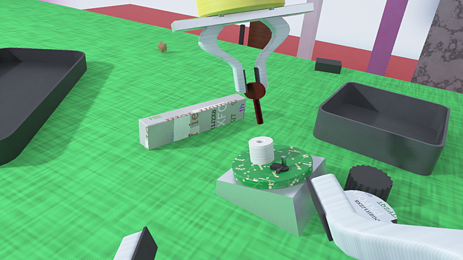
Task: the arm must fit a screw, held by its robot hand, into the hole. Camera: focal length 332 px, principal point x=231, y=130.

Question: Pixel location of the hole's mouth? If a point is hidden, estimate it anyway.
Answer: x=260, y=141

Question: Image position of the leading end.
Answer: x=260, y=123

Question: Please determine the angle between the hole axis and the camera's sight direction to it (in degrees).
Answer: 67 degrees

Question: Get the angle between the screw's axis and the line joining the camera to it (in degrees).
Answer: 68 degrees

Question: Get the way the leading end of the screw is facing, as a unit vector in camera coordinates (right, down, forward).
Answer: [0.20, 0.91, 0.37]

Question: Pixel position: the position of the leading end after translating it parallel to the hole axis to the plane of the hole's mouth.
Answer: x=262, y=139

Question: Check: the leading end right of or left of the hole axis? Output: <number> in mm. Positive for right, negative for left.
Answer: 1

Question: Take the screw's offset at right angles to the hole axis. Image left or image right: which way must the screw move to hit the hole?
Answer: Image left

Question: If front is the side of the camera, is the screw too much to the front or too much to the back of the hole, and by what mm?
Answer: Too much to the back, 4 mm.

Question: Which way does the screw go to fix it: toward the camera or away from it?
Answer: Toward the camera, 4 mm.

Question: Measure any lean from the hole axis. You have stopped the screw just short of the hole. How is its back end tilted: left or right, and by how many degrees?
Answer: Left, 5°

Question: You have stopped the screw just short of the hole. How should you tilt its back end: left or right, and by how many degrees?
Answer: Right, 5°
